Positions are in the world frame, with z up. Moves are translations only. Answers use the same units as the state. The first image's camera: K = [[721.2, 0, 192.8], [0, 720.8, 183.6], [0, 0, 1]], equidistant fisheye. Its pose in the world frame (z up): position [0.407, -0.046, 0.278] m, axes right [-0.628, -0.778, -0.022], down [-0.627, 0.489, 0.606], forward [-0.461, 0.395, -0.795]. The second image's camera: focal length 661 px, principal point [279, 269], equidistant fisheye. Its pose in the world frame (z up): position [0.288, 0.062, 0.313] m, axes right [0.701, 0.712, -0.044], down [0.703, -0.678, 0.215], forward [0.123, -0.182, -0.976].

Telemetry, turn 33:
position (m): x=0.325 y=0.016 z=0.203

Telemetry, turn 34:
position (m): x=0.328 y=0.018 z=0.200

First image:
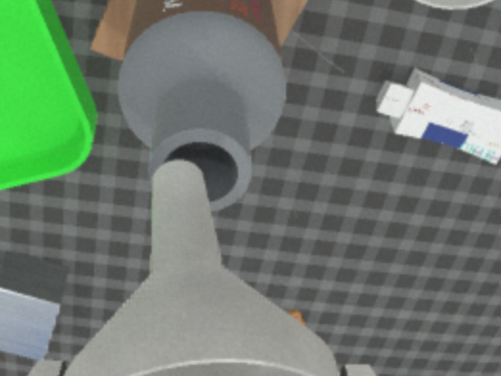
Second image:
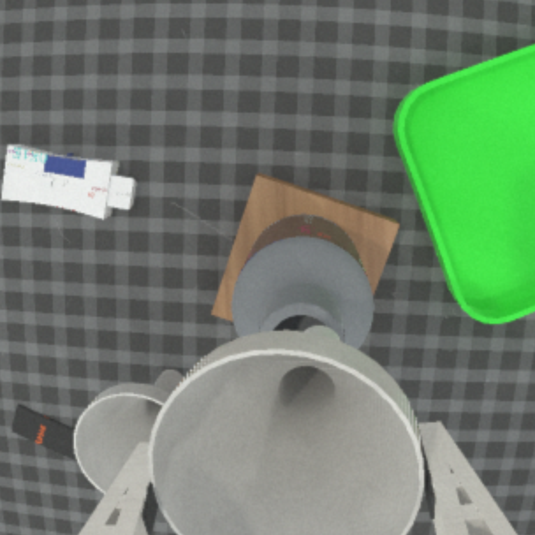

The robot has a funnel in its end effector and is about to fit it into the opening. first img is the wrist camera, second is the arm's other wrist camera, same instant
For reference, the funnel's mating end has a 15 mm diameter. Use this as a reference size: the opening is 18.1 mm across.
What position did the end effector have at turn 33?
x=0.325 y=0.016 z=0.203

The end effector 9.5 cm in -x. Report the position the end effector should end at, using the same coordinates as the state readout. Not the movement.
x=0.233 y=0.018 z=0.200

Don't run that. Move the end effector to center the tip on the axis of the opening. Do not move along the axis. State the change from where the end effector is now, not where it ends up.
x=-0.003 y=-0.004 z=0.000
